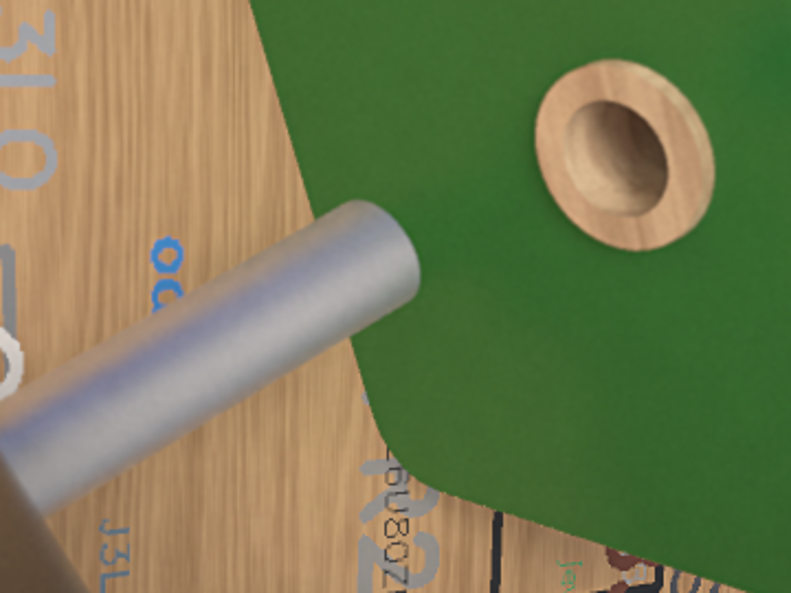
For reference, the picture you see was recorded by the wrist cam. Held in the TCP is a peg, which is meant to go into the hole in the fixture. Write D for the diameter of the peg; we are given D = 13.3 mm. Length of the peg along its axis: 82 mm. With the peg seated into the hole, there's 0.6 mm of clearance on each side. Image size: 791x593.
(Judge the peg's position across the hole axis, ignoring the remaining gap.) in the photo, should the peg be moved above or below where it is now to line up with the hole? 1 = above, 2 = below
2
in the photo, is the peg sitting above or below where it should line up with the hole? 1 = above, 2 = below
1
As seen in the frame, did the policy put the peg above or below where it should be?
Above
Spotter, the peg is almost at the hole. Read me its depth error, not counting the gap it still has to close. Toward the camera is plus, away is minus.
-4.4 mm
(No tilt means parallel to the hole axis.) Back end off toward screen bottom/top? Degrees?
Toward screen bottom, 4°
